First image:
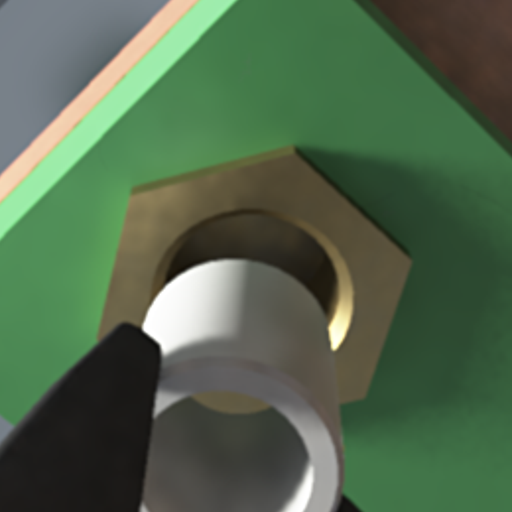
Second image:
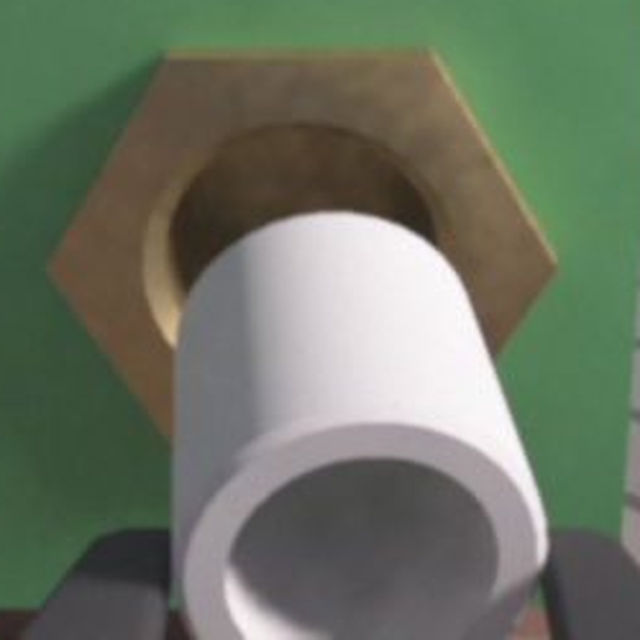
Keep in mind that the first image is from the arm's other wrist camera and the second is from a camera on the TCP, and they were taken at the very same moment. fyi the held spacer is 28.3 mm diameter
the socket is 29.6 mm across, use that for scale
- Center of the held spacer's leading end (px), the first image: (236, 350)
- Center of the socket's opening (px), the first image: (251, 301)
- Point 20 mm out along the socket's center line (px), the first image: (253, 374)
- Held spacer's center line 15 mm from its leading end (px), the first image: (230, 404)
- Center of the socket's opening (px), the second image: (301, 268)
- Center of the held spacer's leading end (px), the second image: (324, 346)
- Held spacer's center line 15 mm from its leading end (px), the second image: (342, 446)
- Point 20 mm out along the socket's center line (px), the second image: (292, 371)
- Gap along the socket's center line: 16.5 mm
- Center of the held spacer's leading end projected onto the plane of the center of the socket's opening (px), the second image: (328, 264)
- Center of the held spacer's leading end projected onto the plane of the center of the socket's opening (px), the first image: (237, 292)
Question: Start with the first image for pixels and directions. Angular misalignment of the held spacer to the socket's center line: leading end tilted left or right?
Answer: Right
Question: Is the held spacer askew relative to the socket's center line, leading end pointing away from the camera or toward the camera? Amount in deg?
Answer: 6.7° away
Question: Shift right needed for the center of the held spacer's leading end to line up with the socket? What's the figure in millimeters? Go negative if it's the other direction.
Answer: 2.4
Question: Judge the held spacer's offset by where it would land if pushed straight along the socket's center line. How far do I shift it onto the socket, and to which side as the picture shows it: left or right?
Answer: 2.4 mm to the right
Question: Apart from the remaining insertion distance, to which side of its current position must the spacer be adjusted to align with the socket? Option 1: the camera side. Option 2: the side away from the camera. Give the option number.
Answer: 2
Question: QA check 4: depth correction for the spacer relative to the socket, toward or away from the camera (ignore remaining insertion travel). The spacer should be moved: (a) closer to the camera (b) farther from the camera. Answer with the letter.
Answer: b
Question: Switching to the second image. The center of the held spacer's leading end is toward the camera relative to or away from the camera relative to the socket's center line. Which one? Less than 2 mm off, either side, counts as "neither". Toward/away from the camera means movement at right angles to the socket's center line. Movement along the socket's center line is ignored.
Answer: neither
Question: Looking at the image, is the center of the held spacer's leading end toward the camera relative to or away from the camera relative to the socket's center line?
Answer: Toward
